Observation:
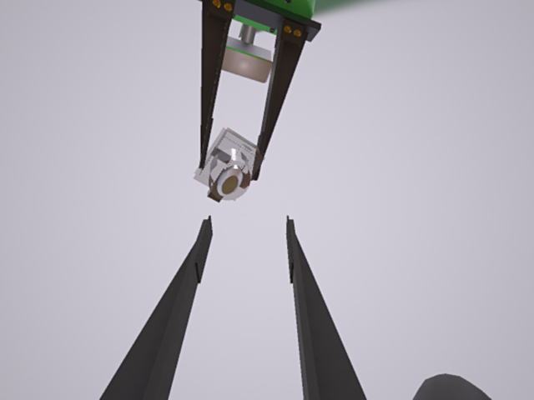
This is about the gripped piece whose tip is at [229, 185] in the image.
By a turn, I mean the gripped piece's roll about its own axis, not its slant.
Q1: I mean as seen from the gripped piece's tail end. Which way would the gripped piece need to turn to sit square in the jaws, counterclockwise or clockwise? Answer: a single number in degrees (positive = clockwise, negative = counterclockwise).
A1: 18

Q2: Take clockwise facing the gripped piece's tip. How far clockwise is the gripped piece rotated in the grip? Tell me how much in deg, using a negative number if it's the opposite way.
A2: 18

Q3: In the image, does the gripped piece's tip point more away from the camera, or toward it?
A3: toward
